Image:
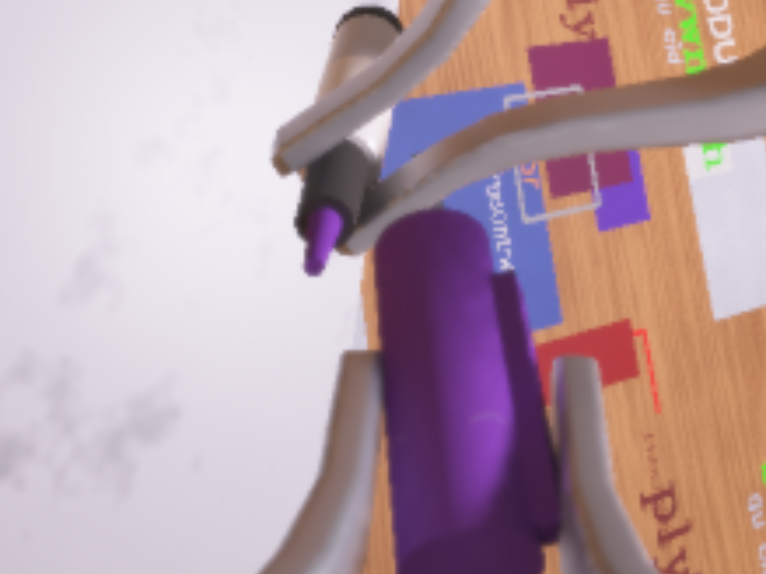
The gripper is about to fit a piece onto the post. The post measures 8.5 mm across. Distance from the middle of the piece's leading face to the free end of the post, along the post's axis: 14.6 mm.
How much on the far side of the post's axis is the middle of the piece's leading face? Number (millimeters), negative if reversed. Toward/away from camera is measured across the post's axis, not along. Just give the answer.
-14
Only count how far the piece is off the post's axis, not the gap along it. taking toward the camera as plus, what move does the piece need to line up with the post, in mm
-14 mm
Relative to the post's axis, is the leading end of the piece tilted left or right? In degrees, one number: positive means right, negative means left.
-10
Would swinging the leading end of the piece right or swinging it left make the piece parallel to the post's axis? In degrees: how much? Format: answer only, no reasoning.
right, 10°
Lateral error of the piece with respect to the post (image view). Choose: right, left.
Right
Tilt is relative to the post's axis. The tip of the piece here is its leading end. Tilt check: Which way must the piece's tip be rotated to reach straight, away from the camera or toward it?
The tip must be rotated 14° away from the camera.
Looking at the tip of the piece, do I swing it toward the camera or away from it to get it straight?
Away
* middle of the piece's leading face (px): [431, 248]
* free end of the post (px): [313, 267]
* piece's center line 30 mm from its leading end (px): [465, 521]
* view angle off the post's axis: 33°
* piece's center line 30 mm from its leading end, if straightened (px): [414, 450]
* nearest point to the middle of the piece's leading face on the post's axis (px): [295, 344]
